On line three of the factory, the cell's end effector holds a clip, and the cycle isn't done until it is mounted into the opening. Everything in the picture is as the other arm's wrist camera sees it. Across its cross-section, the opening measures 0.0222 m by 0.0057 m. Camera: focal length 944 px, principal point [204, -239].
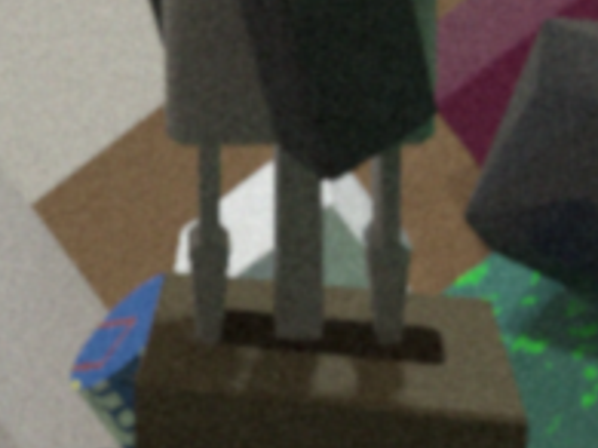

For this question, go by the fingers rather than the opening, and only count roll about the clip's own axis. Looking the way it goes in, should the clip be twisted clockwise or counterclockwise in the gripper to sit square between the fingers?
It should be twisted counterclockwise in the gripper.

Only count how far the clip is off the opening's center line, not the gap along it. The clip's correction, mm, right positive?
3 mm

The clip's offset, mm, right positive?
-3 mm

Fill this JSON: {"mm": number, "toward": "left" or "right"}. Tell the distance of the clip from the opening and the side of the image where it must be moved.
{"mm": 3, "toward": "right"}

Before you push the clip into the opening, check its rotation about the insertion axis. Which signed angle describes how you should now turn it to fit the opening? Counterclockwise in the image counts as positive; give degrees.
-7°

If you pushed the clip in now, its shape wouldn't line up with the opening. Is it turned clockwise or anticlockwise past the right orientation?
It's turned anticlockwise past it.
